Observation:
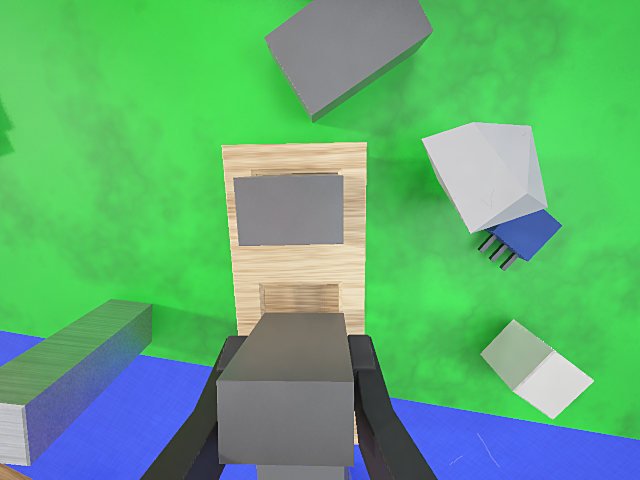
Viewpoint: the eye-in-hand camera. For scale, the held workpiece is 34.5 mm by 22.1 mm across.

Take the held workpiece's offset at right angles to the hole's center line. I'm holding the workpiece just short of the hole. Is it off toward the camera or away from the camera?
It's off away from the camera.
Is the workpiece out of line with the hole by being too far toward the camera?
No
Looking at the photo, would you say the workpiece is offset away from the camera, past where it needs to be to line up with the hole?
Yes
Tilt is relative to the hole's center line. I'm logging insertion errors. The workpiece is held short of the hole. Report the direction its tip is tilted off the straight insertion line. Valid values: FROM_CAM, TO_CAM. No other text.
FROM_CAM
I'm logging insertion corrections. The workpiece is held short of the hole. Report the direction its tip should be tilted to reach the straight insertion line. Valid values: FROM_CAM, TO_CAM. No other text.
TO_CAM
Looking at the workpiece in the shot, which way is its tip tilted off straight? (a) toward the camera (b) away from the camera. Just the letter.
b
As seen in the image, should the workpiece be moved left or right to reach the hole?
Left
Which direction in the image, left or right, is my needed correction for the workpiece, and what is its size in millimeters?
Left, 2.5 mm
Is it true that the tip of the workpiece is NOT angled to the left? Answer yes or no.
yes
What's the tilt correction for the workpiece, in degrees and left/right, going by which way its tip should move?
3.0° left
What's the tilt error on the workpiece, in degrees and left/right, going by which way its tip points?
3.0° right
